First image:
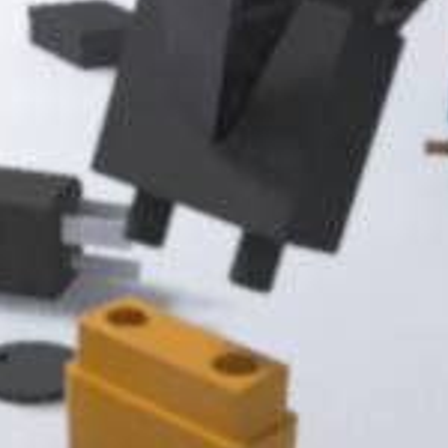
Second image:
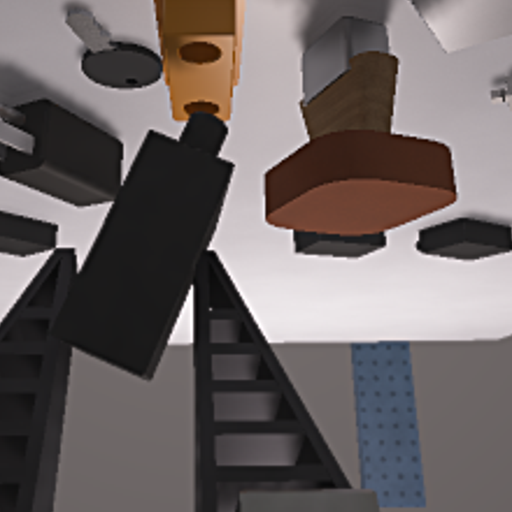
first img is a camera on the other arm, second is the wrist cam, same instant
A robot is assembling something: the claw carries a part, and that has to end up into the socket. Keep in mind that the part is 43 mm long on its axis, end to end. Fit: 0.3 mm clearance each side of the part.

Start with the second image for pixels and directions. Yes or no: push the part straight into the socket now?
No. Tilt the part's back end 23° right, pivoting on its leading end. Turn it 4° counterclockwise, as seen from its back end. Shift the part 1.2 mm left and 3.4 mm away from the camera. Then slide it straight in.

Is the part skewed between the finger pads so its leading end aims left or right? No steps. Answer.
Right

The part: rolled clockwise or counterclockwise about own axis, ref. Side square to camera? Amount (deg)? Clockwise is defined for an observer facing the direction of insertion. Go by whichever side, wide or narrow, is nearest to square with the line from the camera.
5° counterclockwise

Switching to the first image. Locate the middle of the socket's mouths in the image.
[180, 340]

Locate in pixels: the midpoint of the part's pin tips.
[193, 265]

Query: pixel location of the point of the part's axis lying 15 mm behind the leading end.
[220, 173]

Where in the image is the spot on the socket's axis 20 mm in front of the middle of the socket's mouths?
[184, 227]

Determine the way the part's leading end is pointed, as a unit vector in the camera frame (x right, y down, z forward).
[-0.30, 0.93, 0.21]

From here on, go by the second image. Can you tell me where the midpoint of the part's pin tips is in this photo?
[206, 145]

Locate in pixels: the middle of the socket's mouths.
[200, 83]

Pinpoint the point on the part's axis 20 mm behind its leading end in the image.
[163, 241]

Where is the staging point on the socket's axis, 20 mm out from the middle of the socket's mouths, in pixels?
[200, 176]

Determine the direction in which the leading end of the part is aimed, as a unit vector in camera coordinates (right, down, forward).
[0.38, -0.86, 0.33]

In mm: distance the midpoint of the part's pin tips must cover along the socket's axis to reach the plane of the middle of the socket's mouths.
14.9 mm

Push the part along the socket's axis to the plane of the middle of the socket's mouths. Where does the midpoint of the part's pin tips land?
[206, 75]

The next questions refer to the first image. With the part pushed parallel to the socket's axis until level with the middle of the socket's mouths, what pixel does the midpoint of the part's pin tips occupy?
[190, 349]

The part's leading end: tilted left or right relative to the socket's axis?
Left

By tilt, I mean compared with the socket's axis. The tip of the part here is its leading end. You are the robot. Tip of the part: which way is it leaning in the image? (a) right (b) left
b
